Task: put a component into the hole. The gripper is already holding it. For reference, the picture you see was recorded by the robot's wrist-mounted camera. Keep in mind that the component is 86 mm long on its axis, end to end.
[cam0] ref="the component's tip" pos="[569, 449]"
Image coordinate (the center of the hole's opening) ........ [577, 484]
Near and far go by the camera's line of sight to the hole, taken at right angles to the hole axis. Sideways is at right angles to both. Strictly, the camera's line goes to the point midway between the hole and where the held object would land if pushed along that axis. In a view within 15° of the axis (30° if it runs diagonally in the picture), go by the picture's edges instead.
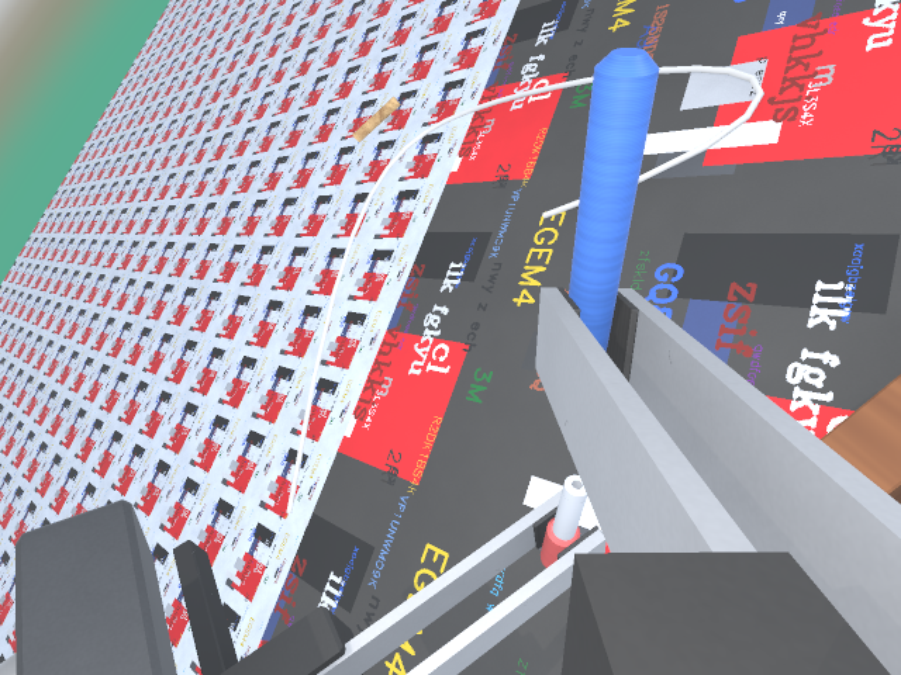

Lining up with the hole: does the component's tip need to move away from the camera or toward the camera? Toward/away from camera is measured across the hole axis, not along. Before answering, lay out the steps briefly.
Tip at [569, 449], hole at [577, 484]
Gap along the axis ≈ 14.8 mm
Pushed straight in, it lands at [560, 485]
Its miss has a component of 6.2 px toward the camera
Scale that way ≈ 3.24 px/mm
Offset = 6.2 / 3.24 = 1.9 mm
Final answer: Away

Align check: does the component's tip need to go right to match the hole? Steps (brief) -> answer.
Tip at [569, 449], hole at [577, 484]
Gap along the axis ≈ 14.8 mm
Pushed straight in, it lands at [560, 485]
Its miss has a component of 16.4 px left
Scale that way ≈ 4.07 px/mm
Offset = 16.4 / 4.07 = 4.0 mm
Final answer: Yes

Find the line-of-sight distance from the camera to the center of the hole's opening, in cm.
14.6 cm

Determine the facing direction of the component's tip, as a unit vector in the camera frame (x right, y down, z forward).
[0.05, 0.75, 0.66]

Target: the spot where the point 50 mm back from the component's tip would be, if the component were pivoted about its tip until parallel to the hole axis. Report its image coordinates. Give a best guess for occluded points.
[613, 275]

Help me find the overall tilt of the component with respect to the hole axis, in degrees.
4°
